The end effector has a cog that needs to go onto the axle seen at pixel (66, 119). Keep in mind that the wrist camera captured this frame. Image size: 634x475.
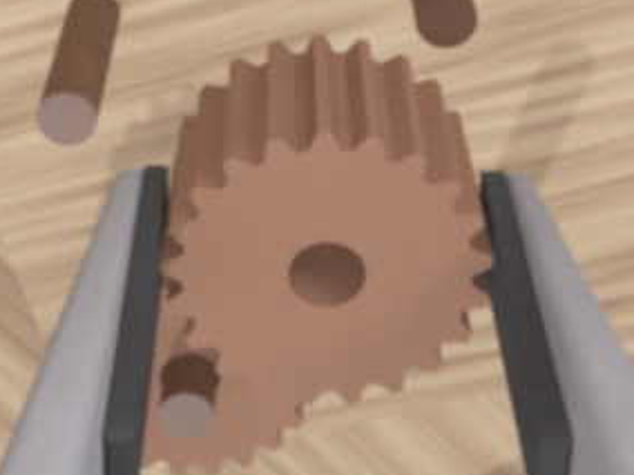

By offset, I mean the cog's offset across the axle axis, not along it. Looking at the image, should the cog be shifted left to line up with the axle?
Yes
